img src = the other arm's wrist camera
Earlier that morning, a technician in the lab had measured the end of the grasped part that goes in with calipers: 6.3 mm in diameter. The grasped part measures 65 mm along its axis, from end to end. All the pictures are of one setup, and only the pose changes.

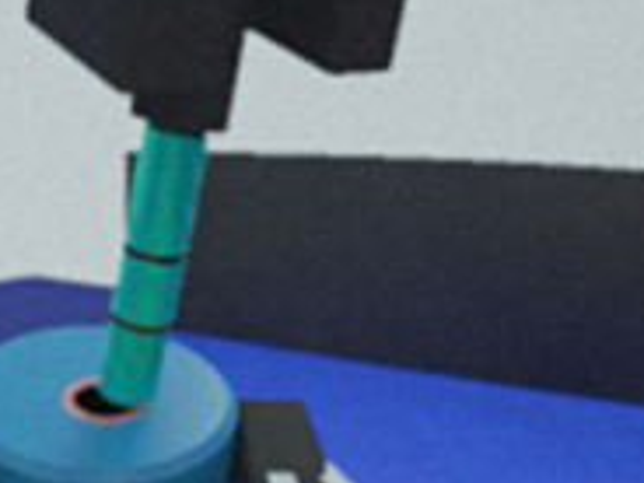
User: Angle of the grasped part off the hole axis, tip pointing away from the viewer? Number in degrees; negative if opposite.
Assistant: -4
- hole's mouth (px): x=104, y=399

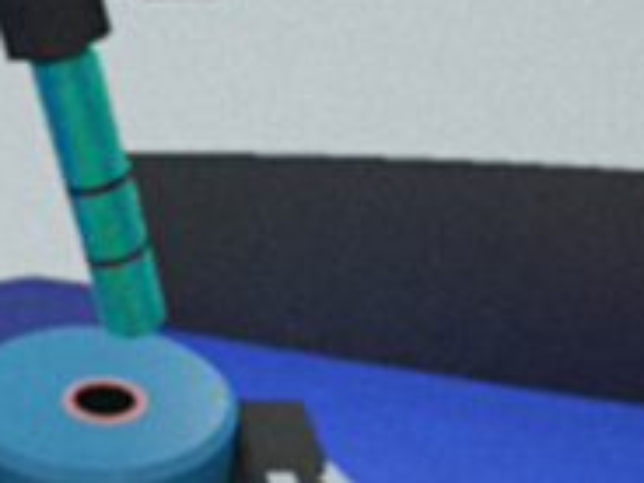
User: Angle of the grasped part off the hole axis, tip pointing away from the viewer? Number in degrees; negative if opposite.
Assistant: 6
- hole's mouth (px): x=104, y=399

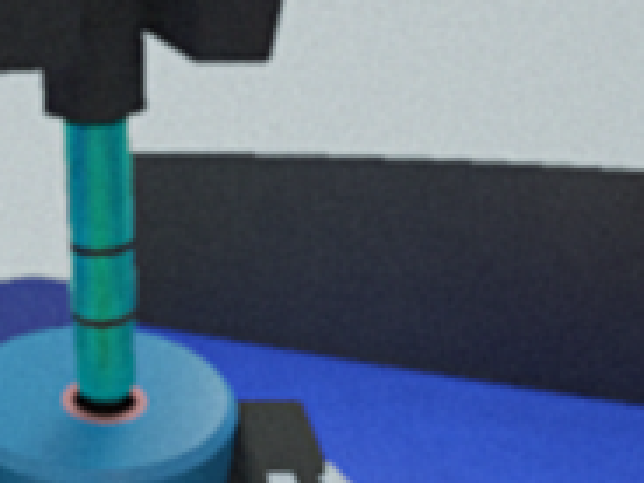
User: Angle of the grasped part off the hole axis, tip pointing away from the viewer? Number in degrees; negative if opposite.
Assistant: 0
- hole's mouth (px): x=104, y=399

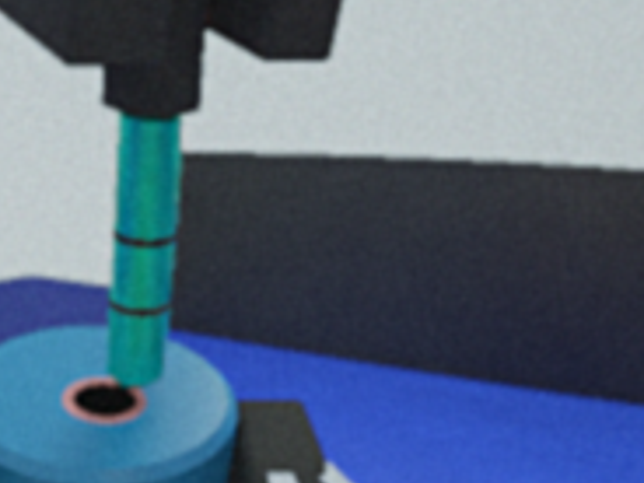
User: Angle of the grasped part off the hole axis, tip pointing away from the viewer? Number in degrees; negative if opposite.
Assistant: -1
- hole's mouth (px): x=104, y=399

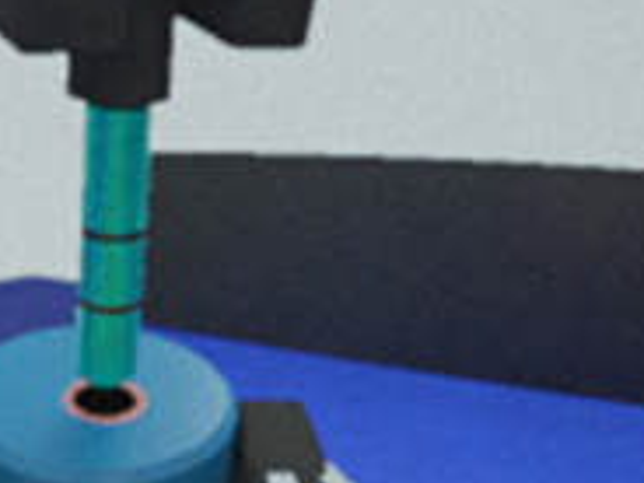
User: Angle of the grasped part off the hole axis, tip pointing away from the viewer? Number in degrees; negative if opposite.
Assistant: 0
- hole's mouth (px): x=104, y=399

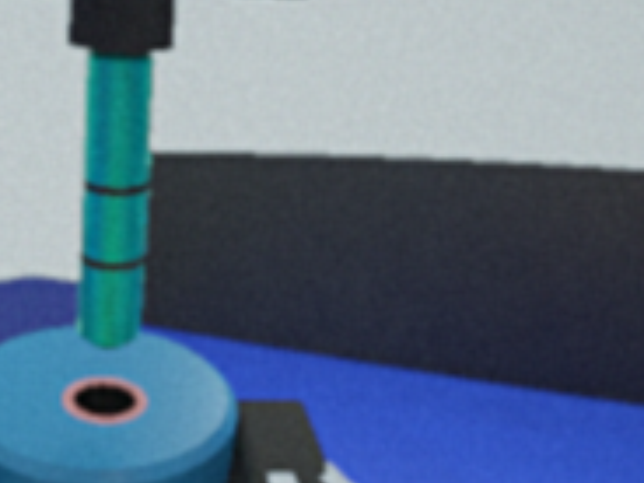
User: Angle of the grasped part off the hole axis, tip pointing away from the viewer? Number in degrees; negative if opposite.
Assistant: 0
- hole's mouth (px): x=104, y=399

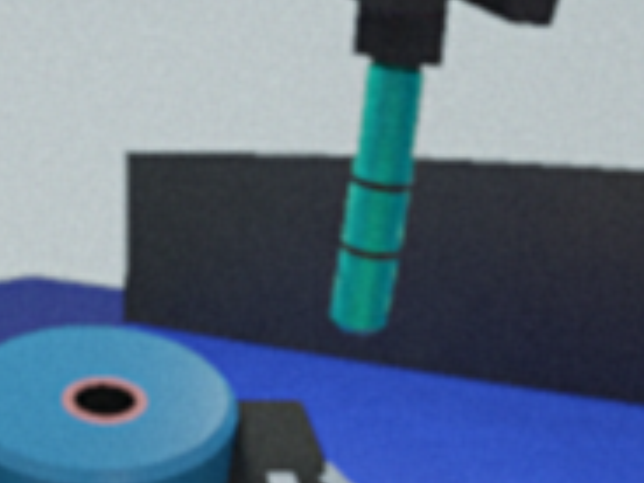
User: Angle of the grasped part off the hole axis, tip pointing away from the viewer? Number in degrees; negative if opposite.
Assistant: -2
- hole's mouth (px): x=104, y=399

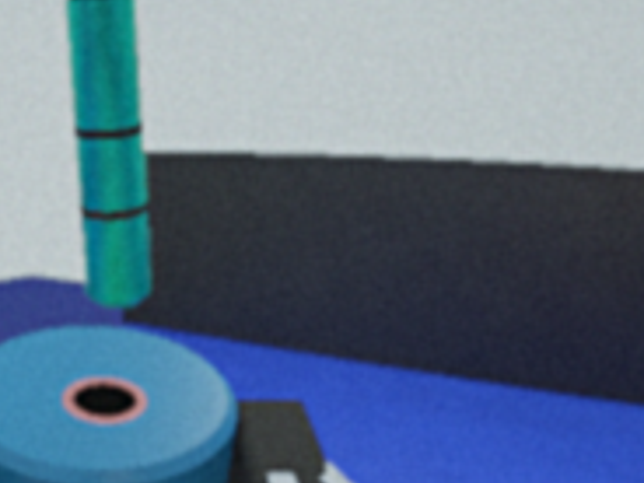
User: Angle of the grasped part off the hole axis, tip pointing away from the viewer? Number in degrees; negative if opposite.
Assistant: -2
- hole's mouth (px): x=104, y=399
